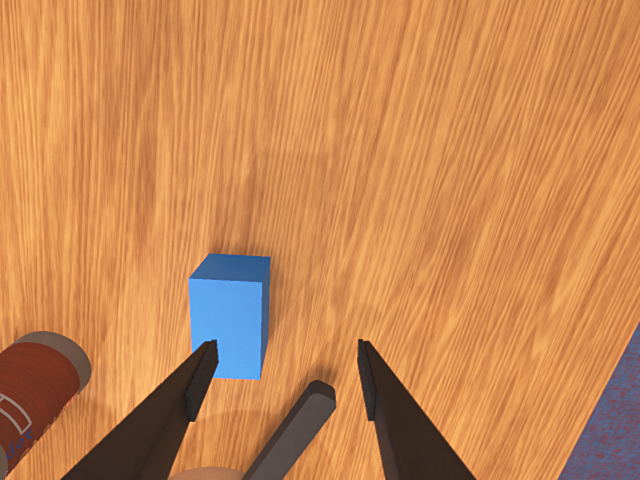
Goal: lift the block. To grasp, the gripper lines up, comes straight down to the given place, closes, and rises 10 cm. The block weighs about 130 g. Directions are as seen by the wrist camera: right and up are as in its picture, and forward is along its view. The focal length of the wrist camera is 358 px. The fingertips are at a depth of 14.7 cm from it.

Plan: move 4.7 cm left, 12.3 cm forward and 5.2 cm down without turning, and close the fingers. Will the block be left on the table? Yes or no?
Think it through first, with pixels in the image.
Open fingertips: (201, 369) and (277, 369)
Their height above the table: 1.6 cm
Way in: clear.
Between the pads: nothing. They close 0.8 cm to the side of it.
Answer: Yes
